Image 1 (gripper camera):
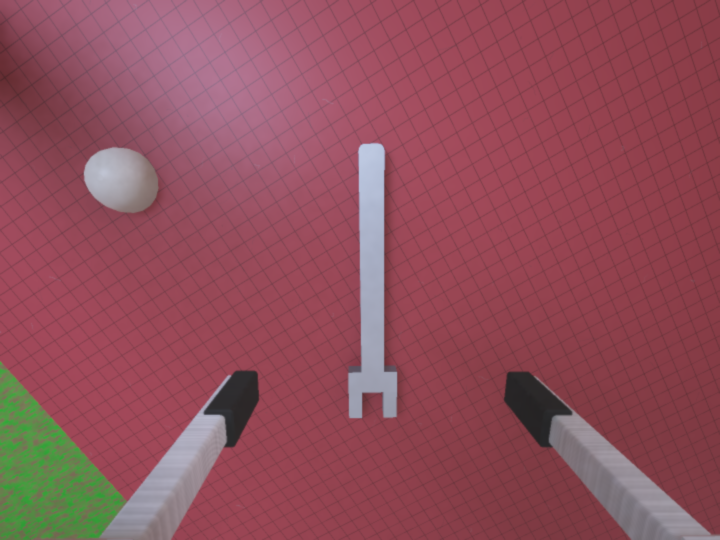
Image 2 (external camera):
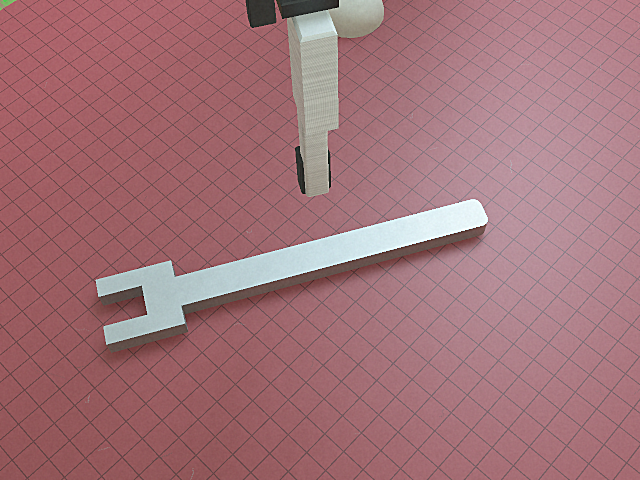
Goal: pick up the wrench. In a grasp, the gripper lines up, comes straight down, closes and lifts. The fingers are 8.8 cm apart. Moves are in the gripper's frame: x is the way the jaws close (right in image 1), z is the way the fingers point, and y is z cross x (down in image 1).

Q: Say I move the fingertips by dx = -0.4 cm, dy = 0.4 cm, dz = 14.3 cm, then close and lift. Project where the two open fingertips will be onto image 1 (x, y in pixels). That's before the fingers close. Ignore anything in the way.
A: (309, 291) and (414, 292)

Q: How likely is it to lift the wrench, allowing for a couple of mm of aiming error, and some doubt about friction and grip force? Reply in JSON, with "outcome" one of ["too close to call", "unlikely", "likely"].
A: {"outcome": "likely"}

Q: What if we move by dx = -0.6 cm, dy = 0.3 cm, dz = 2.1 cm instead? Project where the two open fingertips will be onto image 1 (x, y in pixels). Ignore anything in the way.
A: (260, 363) and (466, 364)

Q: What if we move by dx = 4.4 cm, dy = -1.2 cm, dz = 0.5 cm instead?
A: (382, 347) and (618, 348)

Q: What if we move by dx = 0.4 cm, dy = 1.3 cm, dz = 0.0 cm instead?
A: (273, 417) and (513, 417)

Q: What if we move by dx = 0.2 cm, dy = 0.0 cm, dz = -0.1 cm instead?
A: (263, 386) and (510, 387)
